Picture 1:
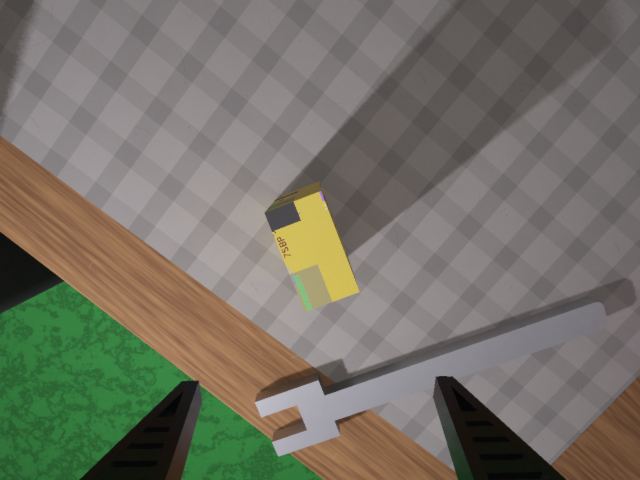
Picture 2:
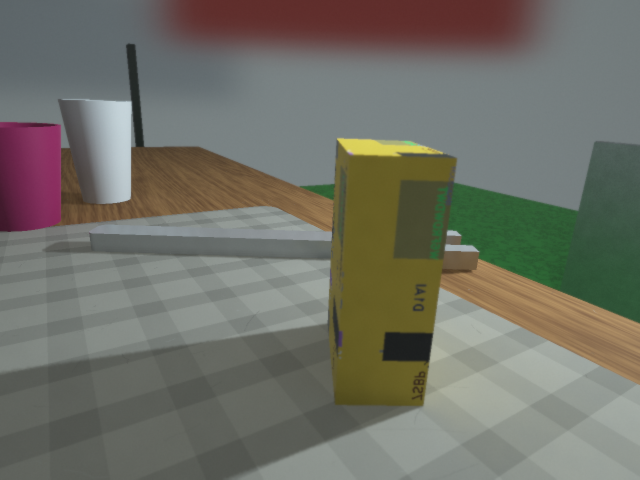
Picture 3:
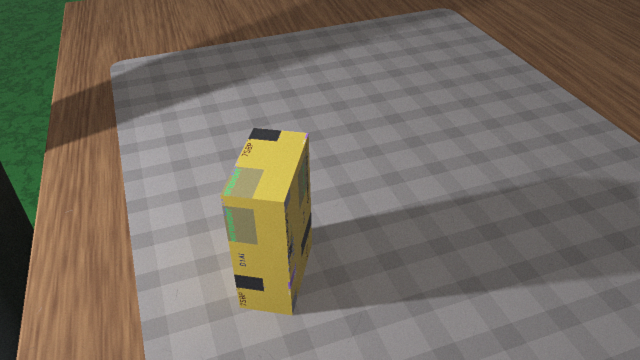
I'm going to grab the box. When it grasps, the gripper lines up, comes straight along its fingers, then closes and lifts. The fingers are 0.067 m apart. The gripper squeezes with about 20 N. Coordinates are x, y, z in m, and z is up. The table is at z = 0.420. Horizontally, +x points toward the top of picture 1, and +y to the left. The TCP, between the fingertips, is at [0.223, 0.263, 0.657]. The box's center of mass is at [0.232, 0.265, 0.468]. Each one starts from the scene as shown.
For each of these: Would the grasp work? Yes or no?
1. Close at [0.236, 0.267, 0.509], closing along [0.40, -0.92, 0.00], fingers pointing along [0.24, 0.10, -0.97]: Yes
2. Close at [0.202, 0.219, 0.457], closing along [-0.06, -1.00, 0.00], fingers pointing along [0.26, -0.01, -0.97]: No
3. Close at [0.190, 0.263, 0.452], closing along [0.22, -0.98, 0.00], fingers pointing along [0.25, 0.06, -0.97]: No
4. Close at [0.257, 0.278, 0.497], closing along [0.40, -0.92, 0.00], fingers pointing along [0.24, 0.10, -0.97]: Yes
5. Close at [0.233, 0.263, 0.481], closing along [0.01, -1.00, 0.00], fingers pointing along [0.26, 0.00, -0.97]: Yes
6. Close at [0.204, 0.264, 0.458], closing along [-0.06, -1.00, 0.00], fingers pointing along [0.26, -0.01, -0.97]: No
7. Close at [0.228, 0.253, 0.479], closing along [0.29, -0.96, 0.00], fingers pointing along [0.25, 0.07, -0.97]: Yes
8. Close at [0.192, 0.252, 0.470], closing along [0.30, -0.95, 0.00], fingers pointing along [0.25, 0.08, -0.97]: No
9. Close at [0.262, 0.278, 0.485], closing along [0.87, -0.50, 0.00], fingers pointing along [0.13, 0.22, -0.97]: No
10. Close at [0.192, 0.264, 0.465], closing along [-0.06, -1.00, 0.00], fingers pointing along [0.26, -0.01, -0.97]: No
